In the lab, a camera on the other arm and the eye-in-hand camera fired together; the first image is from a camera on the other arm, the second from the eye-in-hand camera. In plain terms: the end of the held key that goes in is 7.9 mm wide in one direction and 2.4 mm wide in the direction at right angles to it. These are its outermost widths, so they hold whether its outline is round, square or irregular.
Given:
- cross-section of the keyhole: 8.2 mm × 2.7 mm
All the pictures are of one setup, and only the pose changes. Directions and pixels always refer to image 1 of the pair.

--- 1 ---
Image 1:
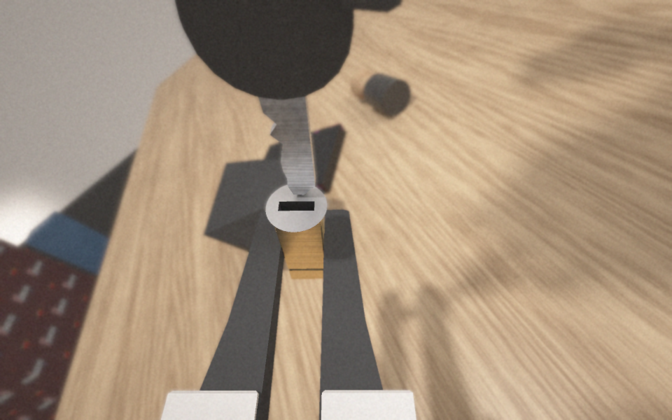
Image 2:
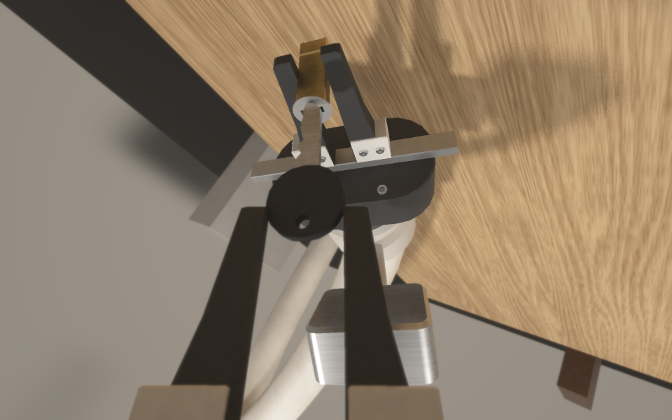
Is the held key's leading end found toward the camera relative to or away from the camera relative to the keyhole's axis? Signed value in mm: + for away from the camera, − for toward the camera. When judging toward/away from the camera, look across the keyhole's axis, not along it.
3
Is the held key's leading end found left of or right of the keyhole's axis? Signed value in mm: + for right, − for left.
1
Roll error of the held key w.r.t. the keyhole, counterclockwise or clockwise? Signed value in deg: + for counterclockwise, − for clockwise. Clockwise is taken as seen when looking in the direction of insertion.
-1

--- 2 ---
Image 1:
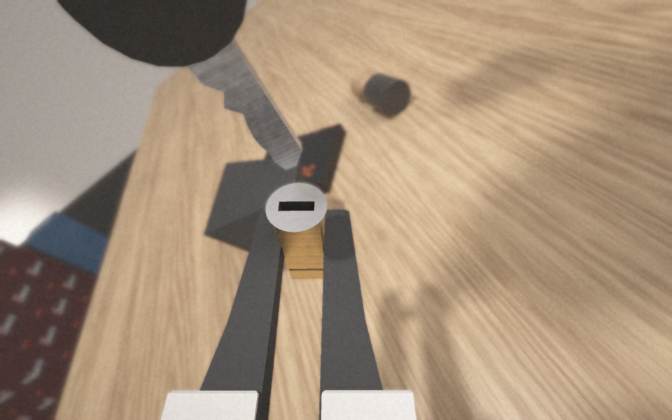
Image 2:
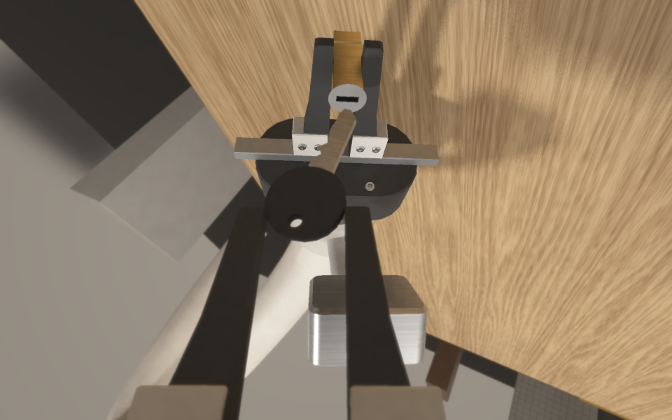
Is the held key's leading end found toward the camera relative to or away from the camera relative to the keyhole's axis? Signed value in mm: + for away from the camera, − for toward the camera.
4
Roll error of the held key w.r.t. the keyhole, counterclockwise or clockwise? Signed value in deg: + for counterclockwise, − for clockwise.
9

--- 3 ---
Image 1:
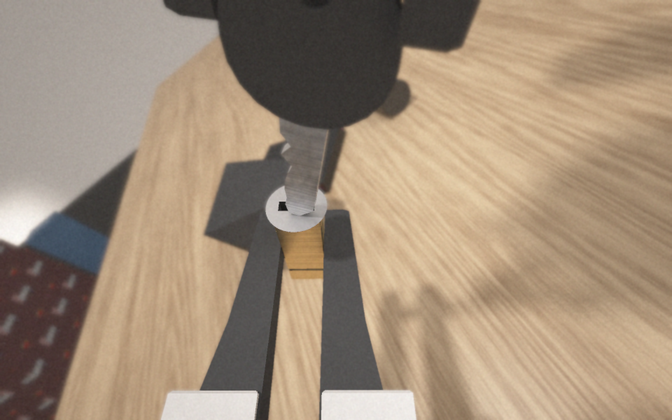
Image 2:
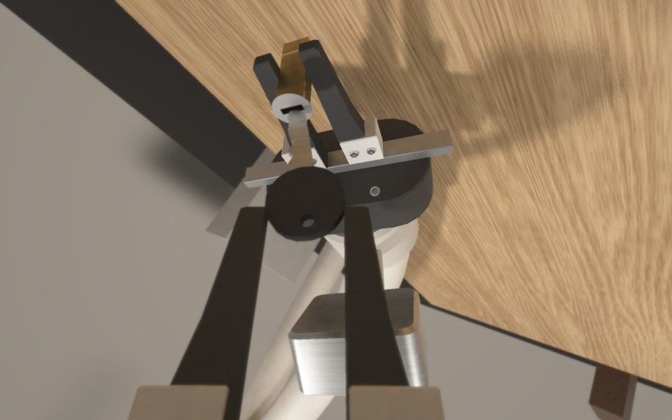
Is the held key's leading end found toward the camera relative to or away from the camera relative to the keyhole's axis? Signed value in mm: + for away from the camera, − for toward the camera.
-1
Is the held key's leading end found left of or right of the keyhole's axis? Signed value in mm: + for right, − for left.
0
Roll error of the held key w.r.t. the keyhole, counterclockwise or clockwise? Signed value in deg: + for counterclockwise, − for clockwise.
-11

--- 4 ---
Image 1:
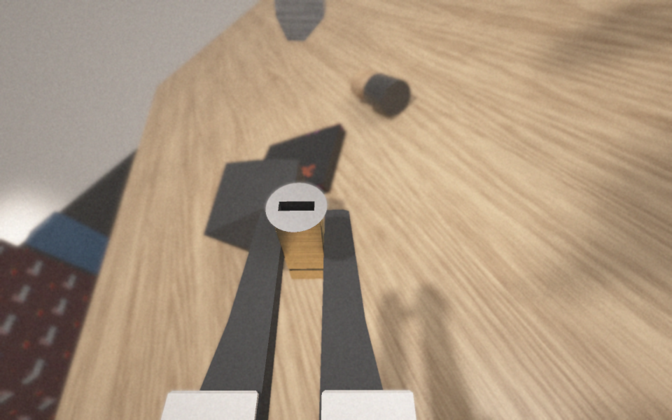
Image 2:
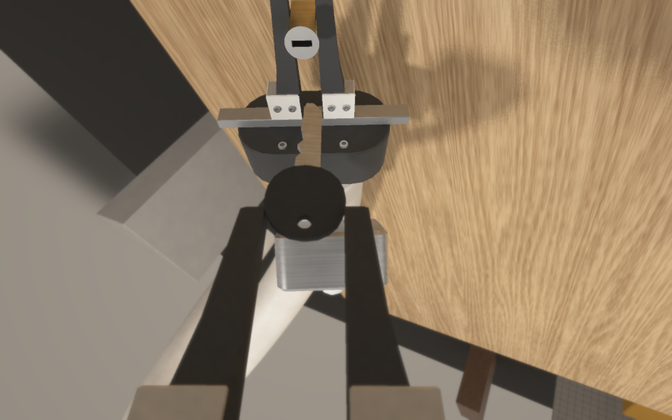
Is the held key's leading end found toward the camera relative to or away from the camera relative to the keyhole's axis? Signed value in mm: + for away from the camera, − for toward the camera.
0
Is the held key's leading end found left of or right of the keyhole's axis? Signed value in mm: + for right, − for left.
5
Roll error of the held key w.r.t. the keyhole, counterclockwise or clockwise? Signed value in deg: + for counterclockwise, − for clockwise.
-6
